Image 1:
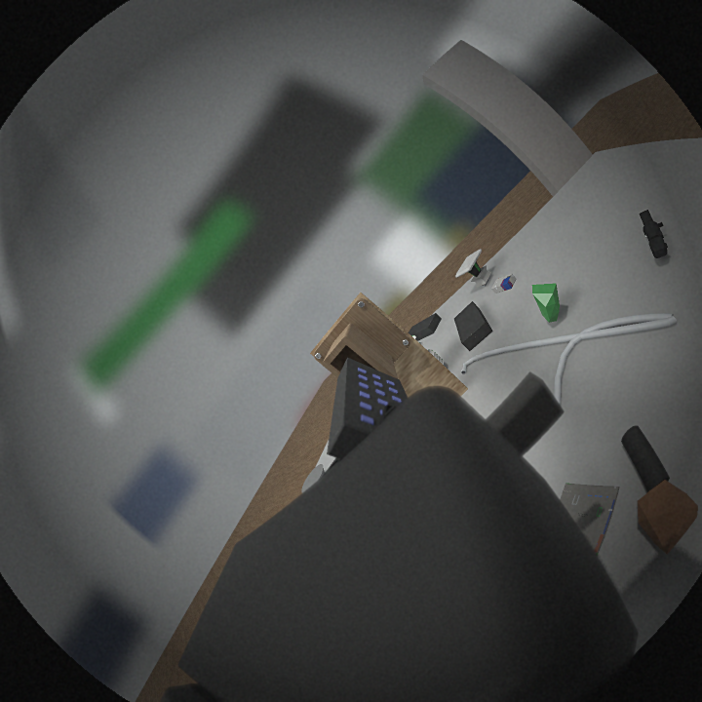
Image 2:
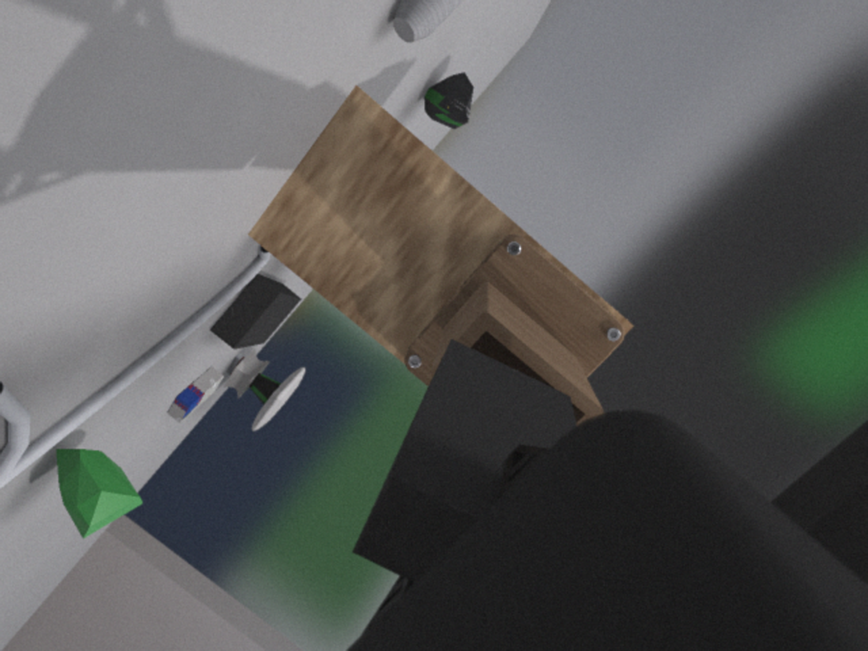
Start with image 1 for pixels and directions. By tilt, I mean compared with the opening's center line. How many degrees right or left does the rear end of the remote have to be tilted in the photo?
3.3° left.
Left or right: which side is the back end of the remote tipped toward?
Right
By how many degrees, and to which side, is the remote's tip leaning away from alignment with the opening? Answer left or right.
3.3 degrees, left
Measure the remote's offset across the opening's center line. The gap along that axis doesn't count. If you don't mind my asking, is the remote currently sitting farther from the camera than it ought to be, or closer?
farther
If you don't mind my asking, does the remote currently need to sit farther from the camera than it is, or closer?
closer
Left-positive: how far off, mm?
-6 mm
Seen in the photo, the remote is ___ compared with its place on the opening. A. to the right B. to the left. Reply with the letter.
A
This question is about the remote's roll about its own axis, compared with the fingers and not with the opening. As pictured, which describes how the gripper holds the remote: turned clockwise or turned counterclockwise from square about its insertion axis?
It's held turned counterclockwise from square.
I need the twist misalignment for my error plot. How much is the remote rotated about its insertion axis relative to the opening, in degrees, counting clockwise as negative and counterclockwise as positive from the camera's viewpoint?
15.3°
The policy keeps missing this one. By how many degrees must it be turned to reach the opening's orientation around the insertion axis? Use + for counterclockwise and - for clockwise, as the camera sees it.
-15.3°
